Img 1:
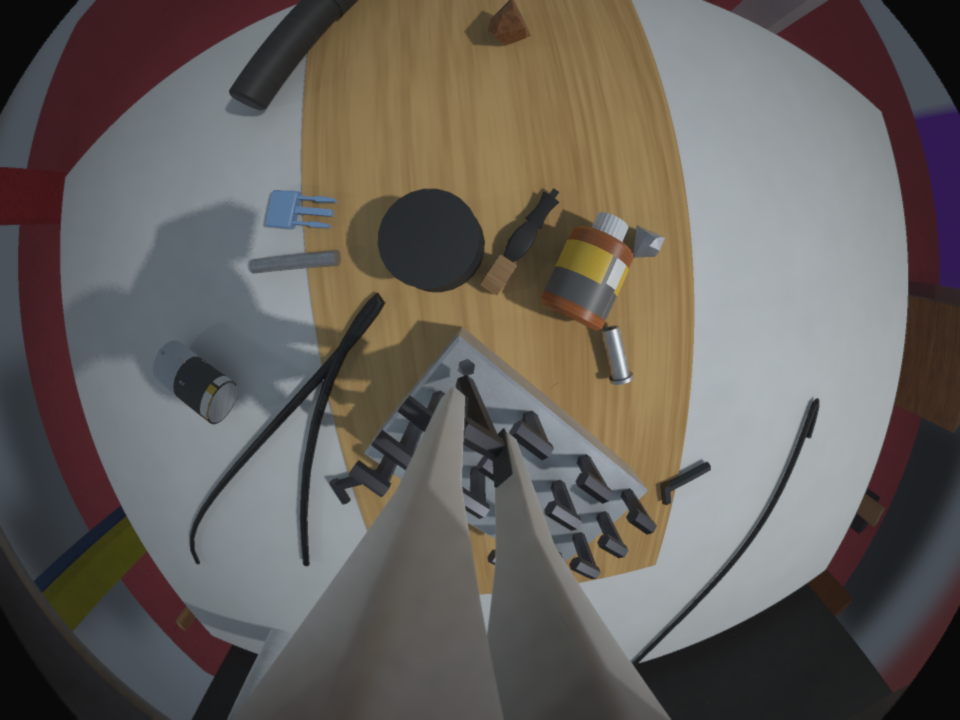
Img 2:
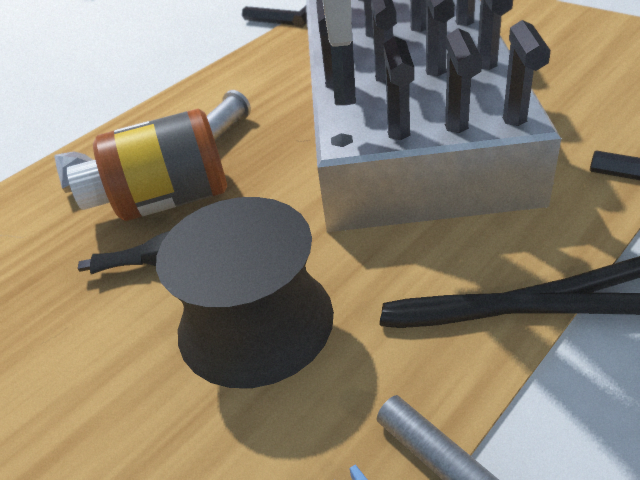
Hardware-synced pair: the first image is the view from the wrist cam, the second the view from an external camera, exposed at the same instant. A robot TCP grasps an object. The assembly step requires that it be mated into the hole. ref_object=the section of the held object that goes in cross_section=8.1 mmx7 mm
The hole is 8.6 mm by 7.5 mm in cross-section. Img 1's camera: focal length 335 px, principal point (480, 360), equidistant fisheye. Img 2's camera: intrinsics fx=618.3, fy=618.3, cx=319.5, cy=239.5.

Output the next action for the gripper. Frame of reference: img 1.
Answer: Tilt the object's tail end 16.5° left and 13.4° towards the camera, pivoting on its tip. Roll it 3.4° counterclockwise, as seen from its tail end. Shift the object 3 mm towards the camera. Then push it straight in.
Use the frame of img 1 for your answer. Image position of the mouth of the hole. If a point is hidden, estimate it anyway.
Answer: (466, 367)
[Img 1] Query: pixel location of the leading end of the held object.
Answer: (464, 382)
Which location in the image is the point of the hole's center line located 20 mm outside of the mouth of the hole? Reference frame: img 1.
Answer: (464, 380)
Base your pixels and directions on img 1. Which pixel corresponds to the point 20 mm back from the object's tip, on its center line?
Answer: (475, 410)
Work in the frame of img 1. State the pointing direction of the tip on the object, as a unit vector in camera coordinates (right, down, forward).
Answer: [-0.25, -0.47, 0.85]
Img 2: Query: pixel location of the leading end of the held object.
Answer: (345, 103)
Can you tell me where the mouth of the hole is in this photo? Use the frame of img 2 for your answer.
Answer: (341, 140)
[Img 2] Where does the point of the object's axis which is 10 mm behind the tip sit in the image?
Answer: (343, 72)
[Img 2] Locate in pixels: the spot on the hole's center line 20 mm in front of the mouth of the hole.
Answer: (336, 88)
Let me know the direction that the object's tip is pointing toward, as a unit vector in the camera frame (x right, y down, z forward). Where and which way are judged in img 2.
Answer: [0.08, 0.92, 0.37]
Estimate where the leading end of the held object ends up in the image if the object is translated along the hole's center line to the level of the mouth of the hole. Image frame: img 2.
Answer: (348, 136)
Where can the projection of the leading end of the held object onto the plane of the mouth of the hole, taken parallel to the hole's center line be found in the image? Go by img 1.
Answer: (465, 373)
